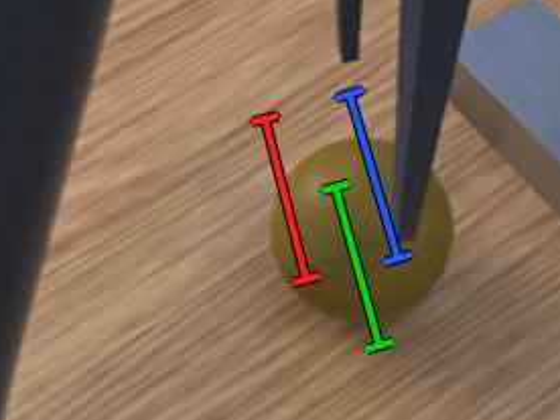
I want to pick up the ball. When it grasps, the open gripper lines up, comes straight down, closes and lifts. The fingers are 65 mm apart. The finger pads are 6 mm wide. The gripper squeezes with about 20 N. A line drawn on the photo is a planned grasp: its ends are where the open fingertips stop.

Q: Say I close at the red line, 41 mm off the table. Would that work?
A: No
